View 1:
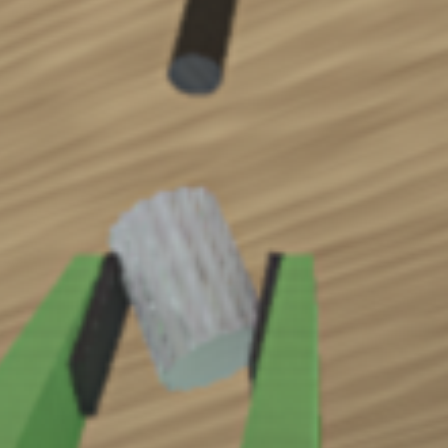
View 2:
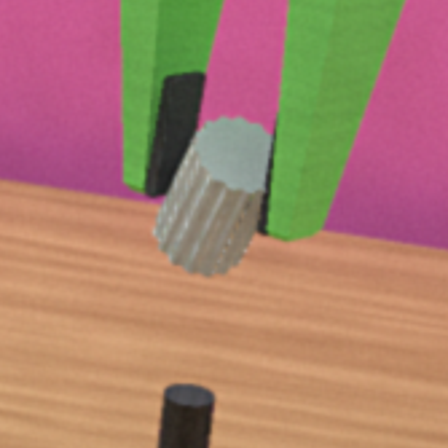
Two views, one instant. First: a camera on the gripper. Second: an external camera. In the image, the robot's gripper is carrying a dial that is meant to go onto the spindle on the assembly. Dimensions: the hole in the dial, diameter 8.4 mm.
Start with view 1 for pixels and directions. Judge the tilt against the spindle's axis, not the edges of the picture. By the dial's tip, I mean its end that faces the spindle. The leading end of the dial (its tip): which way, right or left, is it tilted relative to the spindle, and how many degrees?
Left, 29.6°
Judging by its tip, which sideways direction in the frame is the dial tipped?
Left
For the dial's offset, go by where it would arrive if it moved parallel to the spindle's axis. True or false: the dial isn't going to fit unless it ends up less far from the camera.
True
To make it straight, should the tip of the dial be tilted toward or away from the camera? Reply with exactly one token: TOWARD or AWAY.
AWAY
